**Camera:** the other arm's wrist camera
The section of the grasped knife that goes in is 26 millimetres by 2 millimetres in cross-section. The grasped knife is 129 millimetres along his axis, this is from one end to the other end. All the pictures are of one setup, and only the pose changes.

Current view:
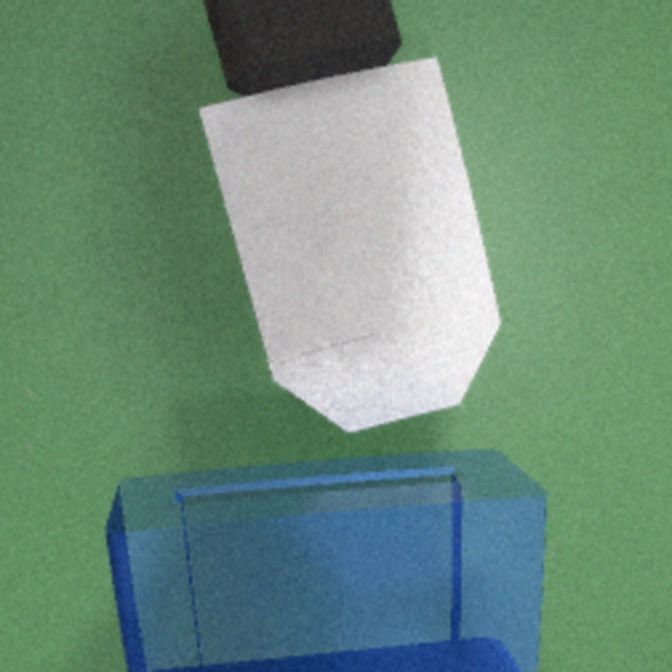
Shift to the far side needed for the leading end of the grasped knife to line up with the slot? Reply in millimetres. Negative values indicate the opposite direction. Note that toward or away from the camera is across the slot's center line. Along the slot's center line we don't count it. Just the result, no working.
-13

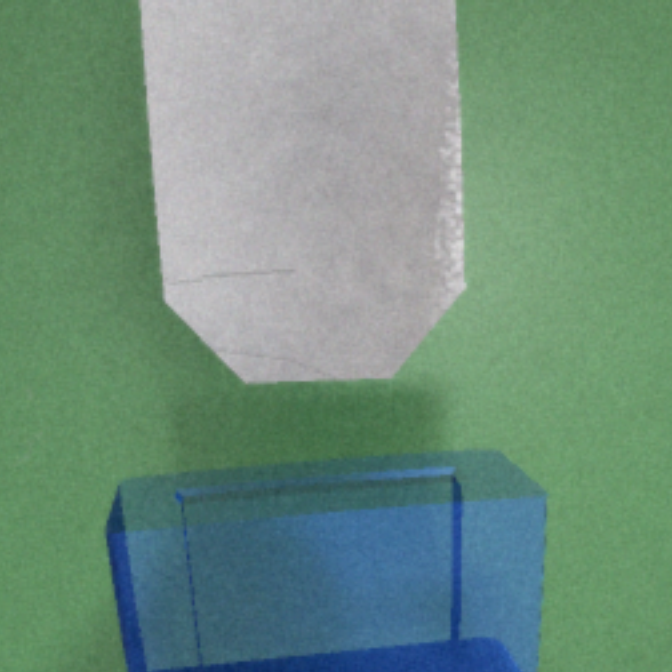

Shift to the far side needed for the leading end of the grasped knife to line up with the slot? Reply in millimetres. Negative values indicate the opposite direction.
7

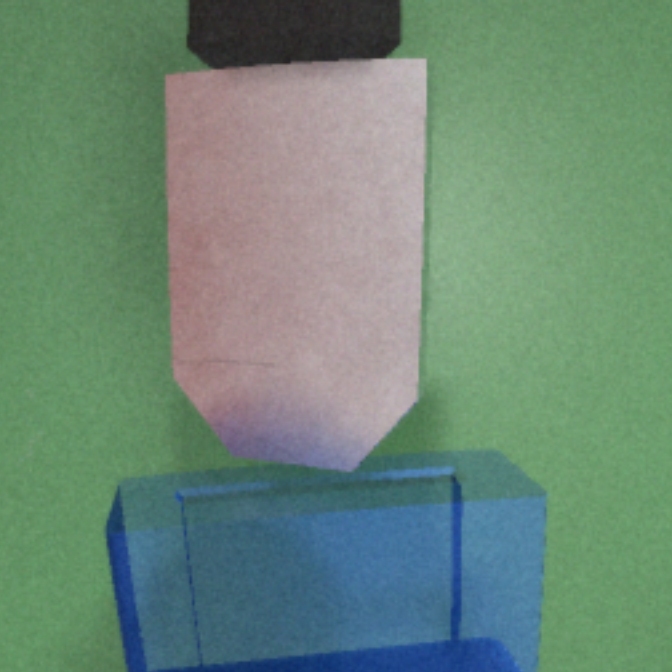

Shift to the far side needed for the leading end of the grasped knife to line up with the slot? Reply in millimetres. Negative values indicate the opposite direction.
0
